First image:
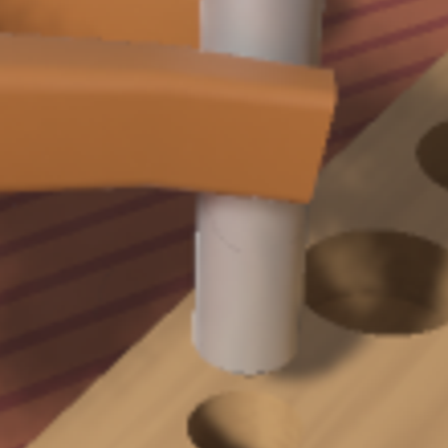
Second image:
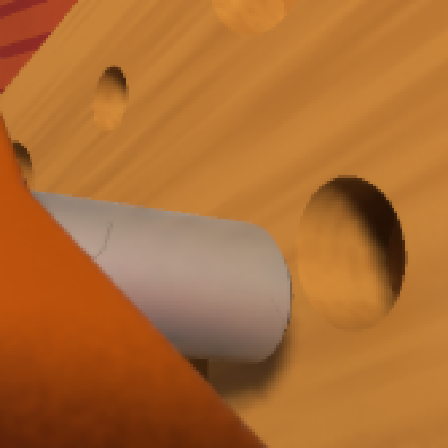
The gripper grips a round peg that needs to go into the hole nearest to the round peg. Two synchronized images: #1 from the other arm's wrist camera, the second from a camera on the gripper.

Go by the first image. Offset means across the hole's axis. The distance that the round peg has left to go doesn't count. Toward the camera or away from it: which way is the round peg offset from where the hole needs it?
Away
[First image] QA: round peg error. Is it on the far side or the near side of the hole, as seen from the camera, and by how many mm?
Far side, 7.6 mm
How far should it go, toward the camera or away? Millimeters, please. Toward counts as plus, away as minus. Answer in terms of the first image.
+7.6 mm
